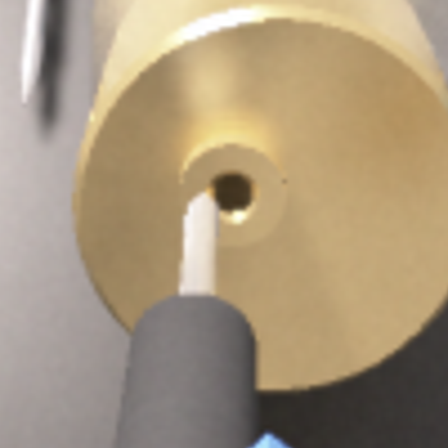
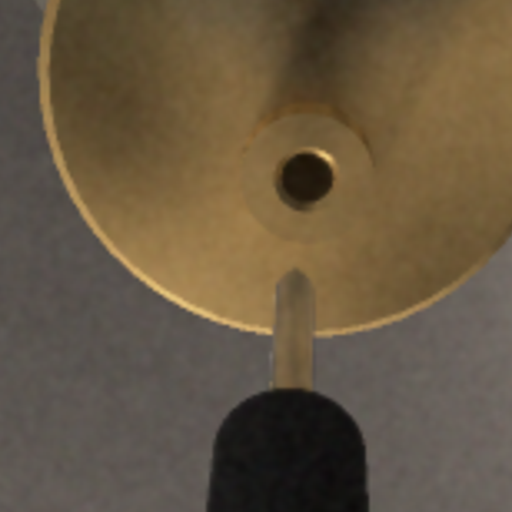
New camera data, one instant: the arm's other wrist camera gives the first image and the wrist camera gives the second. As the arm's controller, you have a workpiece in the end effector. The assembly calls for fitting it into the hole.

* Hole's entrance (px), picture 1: [232, 196]
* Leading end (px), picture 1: [204, 194]
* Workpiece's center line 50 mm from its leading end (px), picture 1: [190, 390]
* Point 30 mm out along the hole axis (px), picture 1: [230, 288]
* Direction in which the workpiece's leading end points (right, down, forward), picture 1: [0.00, -0.53, 0.85]
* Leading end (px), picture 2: [295, 269]
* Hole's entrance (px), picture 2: [307, 180]
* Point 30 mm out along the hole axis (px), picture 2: [301, 288]
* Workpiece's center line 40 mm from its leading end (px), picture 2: [289, 447]
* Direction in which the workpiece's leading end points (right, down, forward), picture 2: [-0.01, -0.51, 0.86]
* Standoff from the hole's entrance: 11.5 mm
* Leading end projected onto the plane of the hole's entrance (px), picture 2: [298, 229]
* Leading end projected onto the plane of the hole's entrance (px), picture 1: [206, 163]
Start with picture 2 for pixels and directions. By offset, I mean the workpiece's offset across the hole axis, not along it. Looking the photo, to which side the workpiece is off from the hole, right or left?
Left
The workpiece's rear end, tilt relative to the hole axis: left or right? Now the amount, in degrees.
Right, 0.8°
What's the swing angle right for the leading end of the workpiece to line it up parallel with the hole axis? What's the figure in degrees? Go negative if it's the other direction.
0.8
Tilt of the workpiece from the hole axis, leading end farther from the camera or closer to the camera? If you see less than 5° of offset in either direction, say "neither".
neither
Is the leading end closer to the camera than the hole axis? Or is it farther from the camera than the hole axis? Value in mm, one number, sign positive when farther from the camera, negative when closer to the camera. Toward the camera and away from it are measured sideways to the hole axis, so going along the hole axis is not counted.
5.7
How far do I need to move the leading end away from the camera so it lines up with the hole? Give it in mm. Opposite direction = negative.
-5.7
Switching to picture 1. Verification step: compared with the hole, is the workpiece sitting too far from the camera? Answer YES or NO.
NO
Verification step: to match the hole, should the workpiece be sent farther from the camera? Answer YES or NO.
YES
